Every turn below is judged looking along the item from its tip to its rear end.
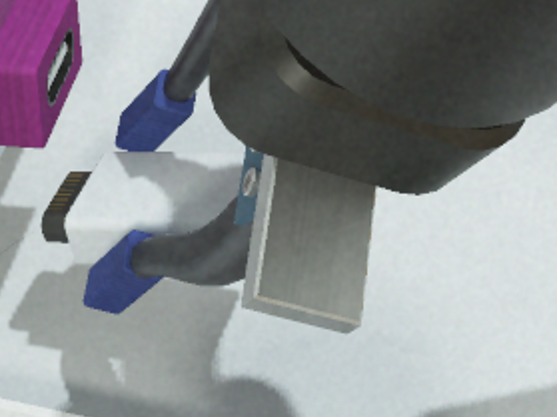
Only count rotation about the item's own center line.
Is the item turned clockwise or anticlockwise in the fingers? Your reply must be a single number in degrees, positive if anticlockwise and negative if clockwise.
+29
